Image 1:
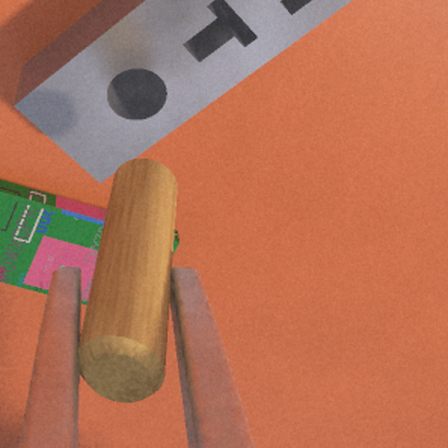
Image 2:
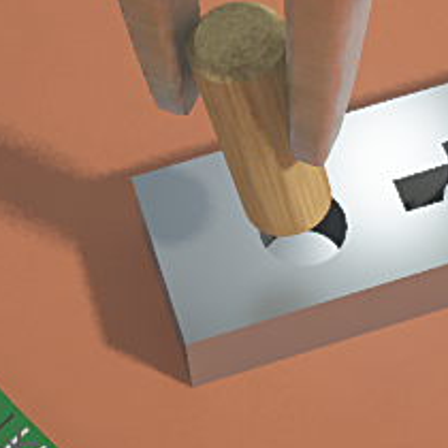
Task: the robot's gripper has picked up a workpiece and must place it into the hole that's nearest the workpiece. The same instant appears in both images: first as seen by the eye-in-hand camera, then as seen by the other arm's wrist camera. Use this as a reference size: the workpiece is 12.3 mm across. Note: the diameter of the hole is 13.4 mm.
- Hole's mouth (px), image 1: (136, 94)
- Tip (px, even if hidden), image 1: (145, 179)
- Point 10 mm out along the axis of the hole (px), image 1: (140, 122)
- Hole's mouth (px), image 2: (302, 225)
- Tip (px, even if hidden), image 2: (288, 202)
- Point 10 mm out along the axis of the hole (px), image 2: (302, 194)
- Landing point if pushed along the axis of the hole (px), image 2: (289, 262)
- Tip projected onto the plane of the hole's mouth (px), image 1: (138, 119)
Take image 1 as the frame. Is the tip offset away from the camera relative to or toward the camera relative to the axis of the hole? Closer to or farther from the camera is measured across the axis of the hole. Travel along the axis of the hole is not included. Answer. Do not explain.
Away
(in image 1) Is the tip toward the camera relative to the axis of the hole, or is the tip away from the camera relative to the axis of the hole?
Away
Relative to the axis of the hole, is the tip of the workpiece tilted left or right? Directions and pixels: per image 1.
Right
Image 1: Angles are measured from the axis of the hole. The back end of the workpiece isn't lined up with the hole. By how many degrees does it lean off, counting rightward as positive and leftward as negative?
-10°
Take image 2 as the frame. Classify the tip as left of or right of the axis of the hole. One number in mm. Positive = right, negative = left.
-2.0
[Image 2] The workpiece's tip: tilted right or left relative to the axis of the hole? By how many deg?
Right, 9°
